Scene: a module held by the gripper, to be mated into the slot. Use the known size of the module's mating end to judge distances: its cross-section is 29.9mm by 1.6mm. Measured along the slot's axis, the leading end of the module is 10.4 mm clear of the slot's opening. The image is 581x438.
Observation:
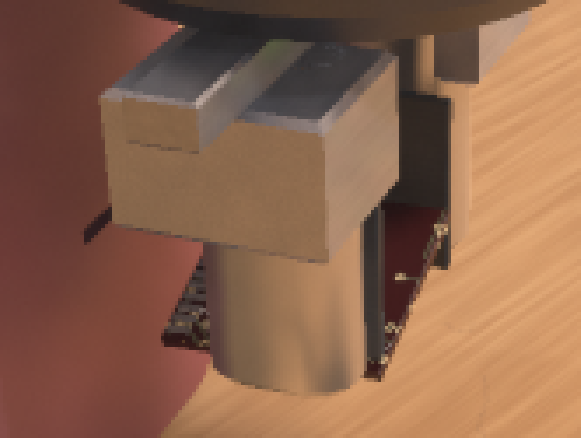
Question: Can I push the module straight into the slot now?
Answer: No. Twist the module 21° clockwise, as seen from its back end. Shift the module 8.6 mm up in the image and 2.1 mm toward the camera. Then slide it straight in.
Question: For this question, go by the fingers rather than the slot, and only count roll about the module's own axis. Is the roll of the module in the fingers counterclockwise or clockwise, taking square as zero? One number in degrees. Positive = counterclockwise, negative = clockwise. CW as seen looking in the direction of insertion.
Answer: 21
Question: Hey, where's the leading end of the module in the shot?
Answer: [201, 261]
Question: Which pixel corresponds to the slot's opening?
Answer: [133, 190]
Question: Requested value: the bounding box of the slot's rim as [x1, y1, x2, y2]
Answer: [82, 139, 179, 246]
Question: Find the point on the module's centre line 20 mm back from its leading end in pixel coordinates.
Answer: [331, 280]
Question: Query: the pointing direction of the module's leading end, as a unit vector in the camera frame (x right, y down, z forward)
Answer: [-0.94, -0.18, 0.28]
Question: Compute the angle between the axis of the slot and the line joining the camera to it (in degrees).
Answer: 64
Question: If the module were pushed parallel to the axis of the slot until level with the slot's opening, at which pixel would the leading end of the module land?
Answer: [134, 253]
